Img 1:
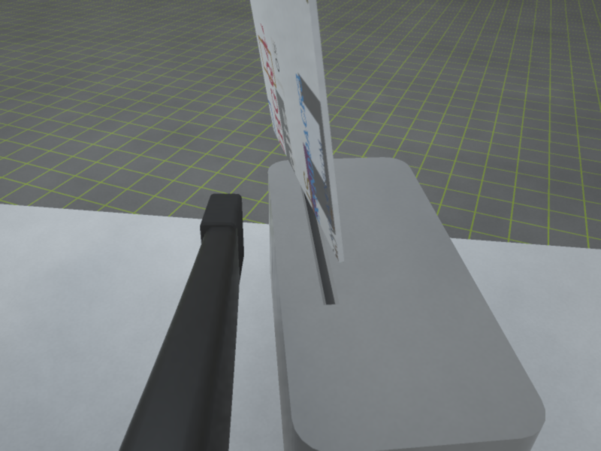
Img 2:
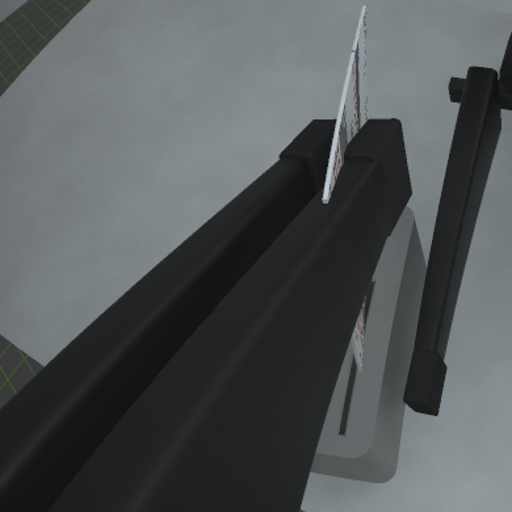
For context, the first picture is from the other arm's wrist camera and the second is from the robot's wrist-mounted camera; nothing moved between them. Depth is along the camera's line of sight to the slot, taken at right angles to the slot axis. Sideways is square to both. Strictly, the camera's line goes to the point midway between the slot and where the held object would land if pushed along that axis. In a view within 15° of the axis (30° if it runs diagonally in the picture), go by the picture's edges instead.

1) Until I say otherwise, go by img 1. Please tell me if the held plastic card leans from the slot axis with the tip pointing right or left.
Right

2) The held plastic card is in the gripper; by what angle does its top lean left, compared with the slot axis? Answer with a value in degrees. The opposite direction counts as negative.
9

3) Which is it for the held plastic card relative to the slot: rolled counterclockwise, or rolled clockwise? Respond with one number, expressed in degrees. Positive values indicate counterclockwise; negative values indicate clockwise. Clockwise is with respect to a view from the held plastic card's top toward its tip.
8

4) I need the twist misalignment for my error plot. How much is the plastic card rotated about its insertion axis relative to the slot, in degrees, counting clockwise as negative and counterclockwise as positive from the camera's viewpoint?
8°

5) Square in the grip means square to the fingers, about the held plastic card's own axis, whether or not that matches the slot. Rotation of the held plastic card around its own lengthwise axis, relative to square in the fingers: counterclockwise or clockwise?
Counterclockwise

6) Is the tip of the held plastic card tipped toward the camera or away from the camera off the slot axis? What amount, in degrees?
Away, 1°

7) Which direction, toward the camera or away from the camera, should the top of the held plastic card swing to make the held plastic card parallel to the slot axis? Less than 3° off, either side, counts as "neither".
neither

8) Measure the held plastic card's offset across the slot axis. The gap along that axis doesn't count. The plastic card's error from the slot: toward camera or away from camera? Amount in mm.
Toward camera, 13.8 mm.

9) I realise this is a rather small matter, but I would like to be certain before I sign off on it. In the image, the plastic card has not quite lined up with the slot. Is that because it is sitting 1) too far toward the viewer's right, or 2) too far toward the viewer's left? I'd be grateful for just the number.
2
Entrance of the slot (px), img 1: (314, 225)
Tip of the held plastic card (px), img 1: (301, 182)
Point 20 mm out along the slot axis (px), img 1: (317, 153)
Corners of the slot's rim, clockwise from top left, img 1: (300, 172), (306, 172), (335, 300), (326, 300)
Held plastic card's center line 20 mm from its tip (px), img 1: (287, 89)
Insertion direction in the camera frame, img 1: [-0.02, 0.82, 0.58]
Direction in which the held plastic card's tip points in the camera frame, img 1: [0.13, 0.80, 0.59]
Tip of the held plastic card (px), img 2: (364, 290)
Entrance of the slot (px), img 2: (356, 353)
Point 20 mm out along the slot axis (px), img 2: (340, 327)
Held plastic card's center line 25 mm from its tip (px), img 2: (359, 247)
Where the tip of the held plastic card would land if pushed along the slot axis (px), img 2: (377, 319)
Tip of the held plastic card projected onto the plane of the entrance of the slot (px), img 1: (299, 259)
